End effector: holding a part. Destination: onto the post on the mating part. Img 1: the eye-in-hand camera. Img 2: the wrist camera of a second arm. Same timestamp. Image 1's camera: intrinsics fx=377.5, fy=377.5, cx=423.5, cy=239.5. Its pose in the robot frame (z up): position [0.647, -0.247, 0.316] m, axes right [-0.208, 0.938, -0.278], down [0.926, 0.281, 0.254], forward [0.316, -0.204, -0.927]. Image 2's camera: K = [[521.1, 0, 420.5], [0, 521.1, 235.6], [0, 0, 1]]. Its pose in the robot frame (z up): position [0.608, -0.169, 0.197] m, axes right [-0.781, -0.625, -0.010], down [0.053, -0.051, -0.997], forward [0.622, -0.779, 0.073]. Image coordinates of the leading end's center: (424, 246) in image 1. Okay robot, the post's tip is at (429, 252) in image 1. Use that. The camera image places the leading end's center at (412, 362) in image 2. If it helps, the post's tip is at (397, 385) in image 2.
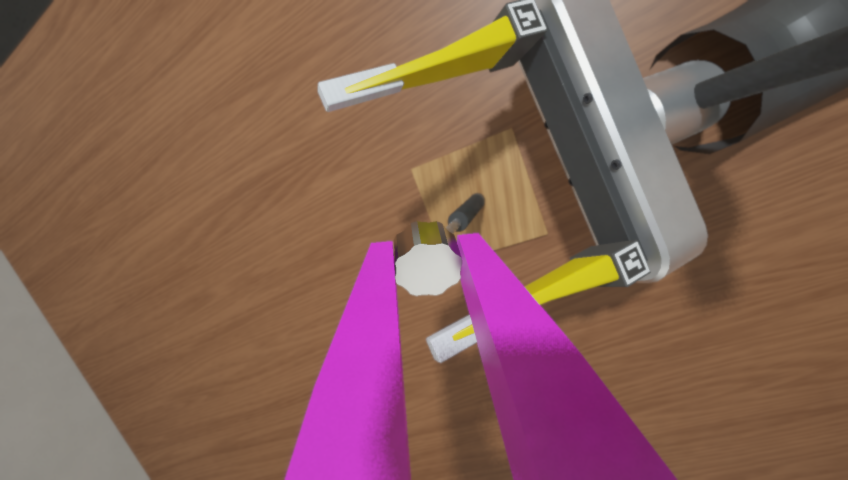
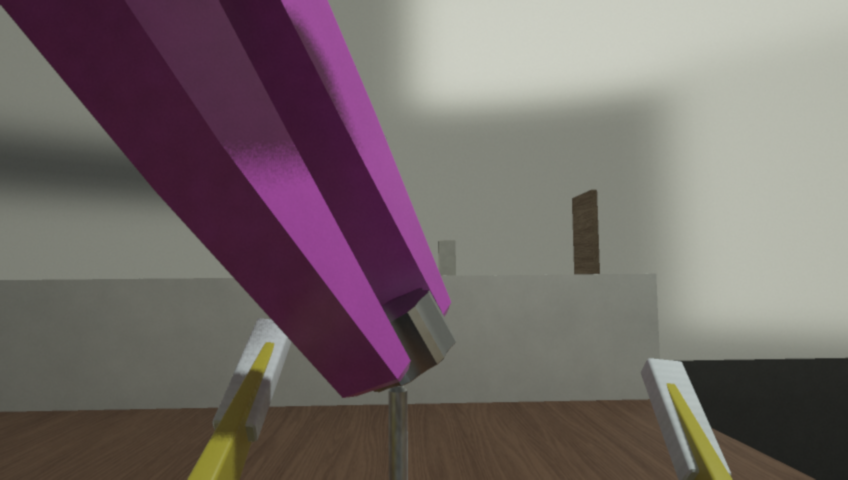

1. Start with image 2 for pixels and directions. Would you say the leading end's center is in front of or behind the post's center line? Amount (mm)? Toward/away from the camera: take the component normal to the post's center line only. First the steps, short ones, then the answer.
Image 2: leading end at (412, 362), post at (397, 385)
Image 1: leading end at (424, 246), post at (429, 252)
Let g be the gap along the axis, d the offset away from image 2's camera, and s the offset to the right in image 2
s ≈ 4.1 mm
In image 2 it looks 6.0 mm out along the axis: 0.98 g + 0.2 d = 6.0
In image 1 it looks -0.5 mm out along the axis: 0.39 g + 0.86 d - 0.34 s = -0.5
Solving: g = 6.5 mm, d = -1.9 mm
=> 1.9 mm in front
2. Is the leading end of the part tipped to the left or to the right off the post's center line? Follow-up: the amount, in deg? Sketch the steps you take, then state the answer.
Leading end at (412, 362)
10 mm back along its center line: (394, 330)
If it were straight, that would be at (412, 324)
The difference has a component of 18.1 px to the left
At about 3.76 px/mm, that's 18.1 / 3.76 = 4.8 mm
Its back end leans asin(4.8 / 10) = 29° that way, so its leading end points to the right
=> 29 deg right
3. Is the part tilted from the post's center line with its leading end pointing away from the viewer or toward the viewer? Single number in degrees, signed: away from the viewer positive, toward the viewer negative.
10
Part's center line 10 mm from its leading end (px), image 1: (427, 262)
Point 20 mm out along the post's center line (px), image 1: (415, 267)
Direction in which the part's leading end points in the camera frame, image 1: [-0.11, -0.58, 0.80]
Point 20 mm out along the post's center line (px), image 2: (397, 310)
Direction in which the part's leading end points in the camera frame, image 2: [0.48, 0.87, 0.11]
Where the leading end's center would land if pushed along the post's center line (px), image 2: (413, 387)
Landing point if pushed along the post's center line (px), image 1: (428, 242)
